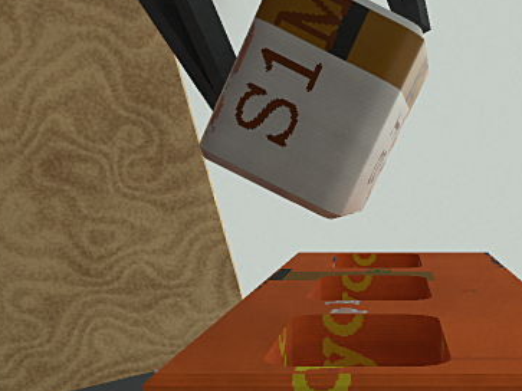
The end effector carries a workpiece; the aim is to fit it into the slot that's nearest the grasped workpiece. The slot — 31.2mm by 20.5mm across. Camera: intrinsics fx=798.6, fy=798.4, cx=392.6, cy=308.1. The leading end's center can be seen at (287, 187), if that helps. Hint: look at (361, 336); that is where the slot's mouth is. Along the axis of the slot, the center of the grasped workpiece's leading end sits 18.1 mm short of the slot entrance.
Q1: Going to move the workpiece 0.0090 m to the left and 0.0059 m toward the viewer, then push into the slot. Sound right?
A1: No. That move goes the wrong way. Swing the workpiece's tail end 25.9 degrees to the left and 3.1 degrees away from the viewer, pivoting on its leading end. Twist it 3.9 degrees anticlockwise, as seen from its tail end. Move the workpiece 0.0090 m to the right and 0.0059 m toward the viewer. Then push it straight in.
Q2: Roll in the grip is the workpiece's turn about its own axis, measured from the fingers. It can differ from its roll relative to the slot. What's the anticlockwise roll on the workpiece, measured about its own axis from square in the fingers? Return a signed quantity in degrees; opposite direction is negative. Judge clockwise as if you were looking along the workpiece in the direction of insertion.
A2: 12.6
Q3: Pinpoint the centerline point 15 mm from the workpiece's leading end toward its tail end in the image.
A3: (338, 77)
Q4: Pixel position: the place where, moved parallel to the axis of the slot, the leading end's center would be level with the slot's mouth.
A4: (290, 328)
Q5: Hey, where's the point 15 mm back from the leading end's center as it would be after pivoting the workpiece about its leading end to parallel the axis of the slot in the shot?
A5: (284, 64)
